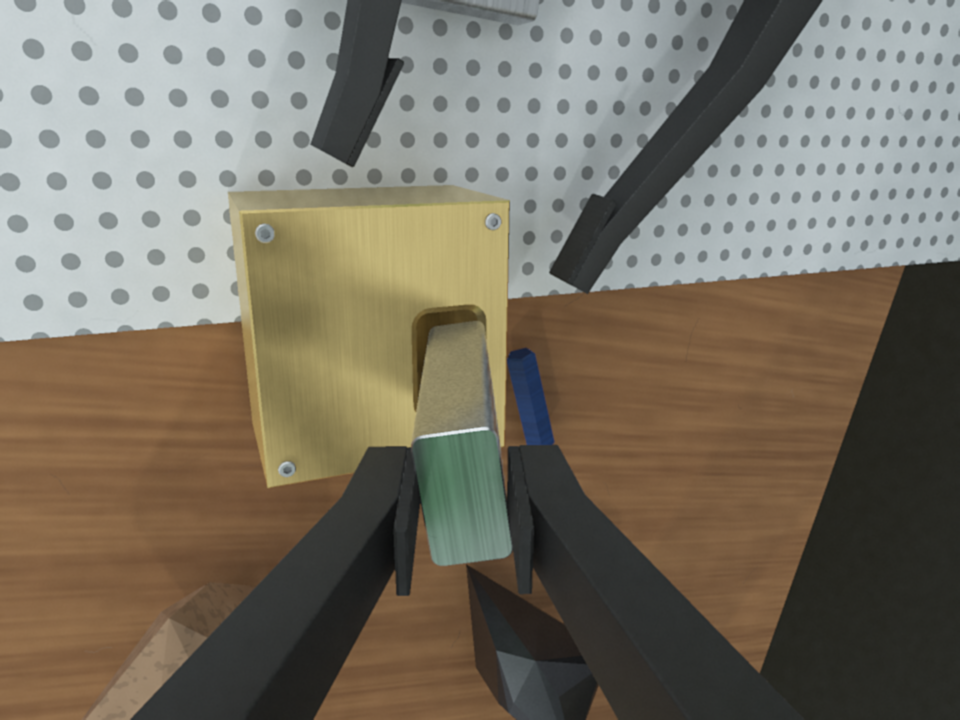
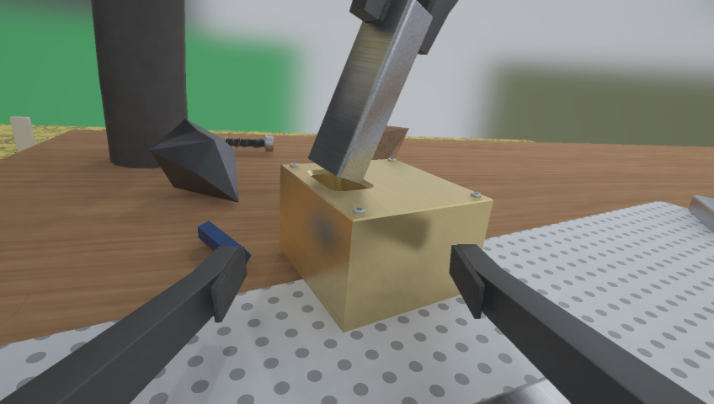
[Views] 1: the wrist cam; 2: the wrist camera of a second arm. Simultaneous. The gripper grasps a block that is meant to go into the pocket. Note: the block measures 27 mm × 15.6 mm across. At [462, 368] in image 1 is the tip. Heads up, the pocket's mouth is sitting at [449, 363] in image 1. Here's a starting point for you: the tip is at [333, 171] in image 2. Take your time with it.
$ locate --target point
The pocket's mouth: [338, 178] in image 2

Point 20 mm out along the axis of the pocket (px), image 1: [475, 386]
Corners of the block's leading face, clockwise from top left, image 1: [427, 327], [483, 319], [495, 408], [442, 416]
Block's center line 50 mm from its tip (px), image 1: [463, 441]
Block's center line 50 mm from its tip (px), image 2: [377, 66]
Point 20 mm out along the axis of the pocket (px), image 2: [341, 135]
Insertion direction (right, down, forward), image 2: [-0.08, 0.94, 0.34]
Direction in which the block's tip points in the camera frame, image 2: [-0.39, 0.90, 0.17]
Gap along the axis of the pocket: 3.6 mm
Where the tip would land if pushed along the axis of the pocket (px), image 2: [333, 178]
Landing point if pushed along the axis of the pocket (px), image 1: [458, 364]
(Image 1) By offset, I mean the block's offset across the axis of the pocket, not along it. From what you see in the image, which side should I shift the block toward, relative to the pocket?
The left
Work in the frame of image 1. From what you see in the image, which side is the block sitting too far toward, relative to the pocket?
The right
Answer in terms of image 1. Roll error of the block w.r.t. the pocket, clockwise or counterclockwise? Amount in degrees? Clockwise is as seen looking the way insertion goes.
Counterclockwise, 8°
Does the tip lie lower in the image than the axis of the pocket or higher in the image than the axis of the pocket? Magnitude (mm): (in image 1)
Lower, 0.9 mm
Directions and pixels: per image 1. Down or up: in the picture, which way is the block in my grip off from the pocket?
down
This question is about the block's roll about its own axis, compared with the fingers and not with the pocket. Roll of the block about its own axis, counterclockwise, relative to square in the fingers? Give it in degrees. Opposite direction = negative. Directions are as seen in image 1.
8
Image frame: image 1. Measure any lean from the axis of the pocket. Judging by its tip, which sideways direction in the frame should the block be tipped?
Left
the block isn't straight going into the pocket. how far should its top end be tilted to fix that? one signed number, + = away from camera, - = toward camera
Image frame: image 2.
-9°
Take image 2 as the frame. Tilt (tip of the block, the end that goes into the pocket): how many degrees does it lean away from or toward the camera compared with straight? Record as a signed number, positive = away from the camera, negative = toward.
-9°
